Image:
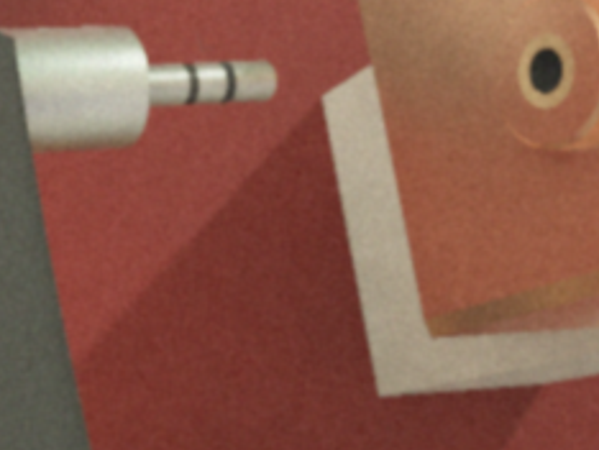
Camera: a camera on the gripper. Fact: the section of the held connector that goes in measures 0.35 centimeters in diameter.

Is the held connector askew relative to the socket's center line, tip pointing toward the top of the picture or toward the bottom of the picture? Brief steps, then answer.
Tip at x=269, y=80
20 mm back along its center line: x=55, y=90
If it were straight, that would be at x=53, y=77
The difference has a component of 12.3 px toward the bottom of the picture
At about 12.2 px/mm, that's 12.3 / 12.2 = 1.0 mm
Its tail end leans asin(1.0 / 20) = 3° that way, so its tip points toward the top of the picture
Answer: Up

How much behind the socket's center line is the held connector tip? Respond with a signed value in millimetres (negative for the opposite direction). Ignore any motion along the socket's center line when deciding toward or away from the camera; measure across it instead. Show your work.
Tip at x=269, y=80, socket at x=545, y=71
Gap along the axis ≈ 20.5 mm
Pushed straight in, it lands at x=466, y=82
Its miss has a component of 78.6 px away from the viewer
Scale that way ≈ 8.06 px/mm
Offset = 78.6 / 8.06 = 9.8 mm
Answer: 9.8

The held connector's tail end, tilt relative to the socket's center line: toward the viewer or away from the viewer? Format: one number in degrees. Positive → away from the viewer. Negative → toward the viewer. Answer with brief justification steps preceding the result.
If it were straight, the held connector would be seen about 60° from end-on
It's seen about 59° from end-on
Its tail end leans 60 - 59 = 1° toward the viewer, so its tip points away from the viewer
Answer: -1

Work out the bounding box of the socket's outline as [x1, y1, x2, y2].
[528, 47, 563, 94]
